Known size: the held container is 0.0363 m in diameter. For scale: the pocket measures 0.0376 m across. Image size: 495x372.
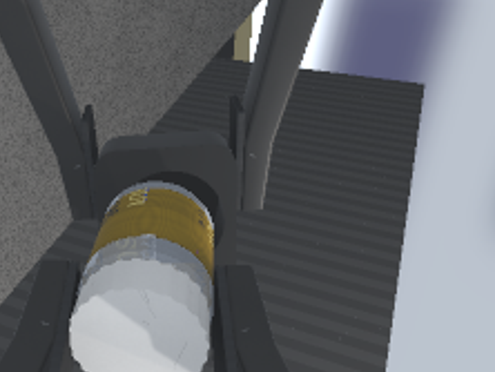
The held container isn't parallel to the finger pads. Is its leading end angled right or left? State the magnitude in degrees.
5 degrees right
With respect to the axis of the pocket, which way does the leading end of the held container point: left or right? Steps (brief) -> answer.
Leading end at [158, 228]
50 mm back along its center line: [140, 329]
If it were straight, that would be at [160, 309]
The difference has a component of 22.1 px left
At about 4.05 px/mm, that's 22.1 / 4.05 = 5.5 mm
Its rear end leans asin(5.5 / 50) = 6° that way, so its leading end points right
Answer: right
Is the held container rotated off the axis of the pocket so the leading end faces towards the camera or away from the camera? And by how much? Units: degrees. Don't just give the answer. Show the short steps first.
If it were straight, the held container would be seen about 23° from end-on
It's seen about 31° from end-on
Its rear end leans 31 - 23 = 8° away from the camera, so its leading end points towards the camera
Answer: 8 degrees towards
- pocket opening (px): [170, 222]
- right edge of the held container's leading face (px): [206, 228]
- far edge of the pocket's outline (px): [173, 270]
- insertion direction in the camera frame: [0.01, -0.42, 0.91]
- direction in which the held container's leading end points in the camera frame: [0.12, -0.53, 0.84]
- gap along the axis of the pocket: 7.0 mm
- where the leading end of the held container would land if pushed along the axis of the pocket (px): [158, 220]
